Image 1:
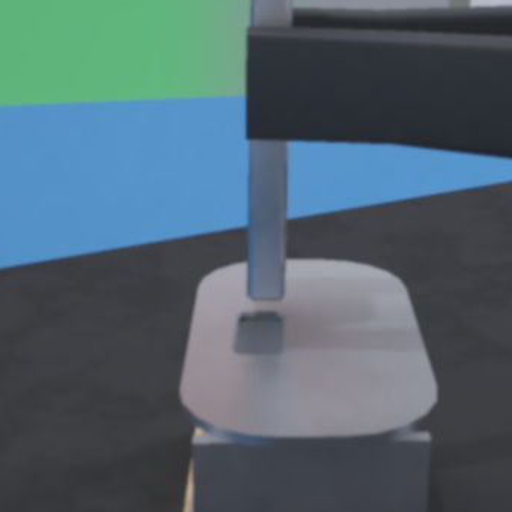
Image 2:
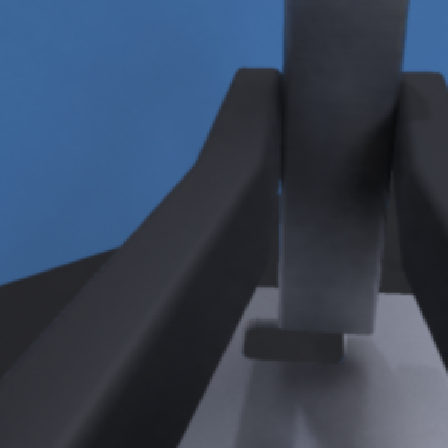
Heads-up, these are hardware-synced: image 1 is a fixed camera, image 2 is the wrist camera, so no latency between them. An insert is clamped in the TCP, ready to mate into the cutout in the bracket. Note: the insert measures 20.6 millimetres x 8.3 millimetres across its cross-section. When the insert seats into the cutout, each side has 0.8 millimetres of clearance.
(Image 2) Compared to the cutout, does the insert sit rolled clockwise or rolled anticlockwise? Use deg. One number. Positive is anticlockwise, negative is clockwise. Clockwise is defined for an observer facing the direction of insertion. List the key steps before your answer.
Across its leading end, its midline runs from x=283, y=317 to x=368, y=323
Matched to the cutout, that would run from x=283, y=317 to x=368, y=323
So it's rolled about 0°
Final answer: 0

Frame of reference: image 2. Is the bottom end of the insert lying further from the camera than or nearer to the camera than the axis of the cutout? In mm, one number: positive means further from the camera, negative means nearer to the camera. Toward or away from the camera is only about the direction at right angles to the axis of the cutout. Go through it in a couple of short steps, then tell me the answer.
Image 2: leading end at x=326, y=320, cutout at x=293, y=340
Image 1: leading end at x=266, y=286, cutout at x=259, y=332
Let g be the gap along the axis, d the offset away from image 2's camera, and s the offset to the right in image 2
s ≈ 7.0 mm
In image 2 it looks 3.8 mm out along the axis: 0.65 g + 0.76 d - 0.02 s = 3.8
In image 1 it looks 10.1 mm out along the axis: 0.92 g - 0.01 d + 0.4 s = 10.1
Solving: g = 7.9 mm, d = -1.6 mm
Final answer: -1.6

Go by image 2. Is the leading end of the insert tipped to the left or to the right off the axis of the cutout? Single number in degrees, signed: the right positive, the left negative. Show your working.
Leading end at x=326, y=320
50 mm back along its center line: x=338, y=125
If it were straight, that would be at x=332, y=125
The difference has a component of 5.5 px to the right
At about 5.42 px/mm, that's 5.5 / 5.42 = 1.0 mm
Its tail end leans asin(1.0 / 50) = 1° that way, so its leading end points to the left
Final answer: -1

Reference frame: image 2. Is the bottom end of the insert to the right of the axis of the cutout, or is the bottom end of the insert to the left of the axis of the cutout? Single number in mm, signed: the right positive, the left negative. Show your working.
Leading end at x=326, y=320, cutout at x=293, y=340
Gap along the axis ≈ 8.0 mm
Pushed straight in, it lands at x=325, y=346
Its miss has a component of 31.6 px to the right
Scale that way ≈ 4.5 px/mm
Offset = 31.6 / 4.5 = 7.0 mm
Final answer: 7.0

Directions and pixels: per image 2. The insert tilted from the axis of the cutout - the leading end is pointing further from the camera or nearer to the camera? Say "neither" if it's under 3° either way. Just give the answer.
neither
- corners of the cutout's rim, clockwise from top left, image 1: x=238, y=312, x=281, y=312, x=282, y=353, x=234, y=353
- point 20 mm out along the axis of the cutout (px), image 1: x=260, y=245
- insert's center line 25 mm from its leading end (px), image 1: x=268, y=177
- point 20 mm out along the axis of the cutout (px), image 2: x=294, y=272
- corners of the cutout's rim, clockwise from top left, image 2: x=247, y=319, x=343, y=324, x=343, y=361, x=241, y=356
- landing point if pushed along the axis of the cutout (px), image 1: x=265, y=319
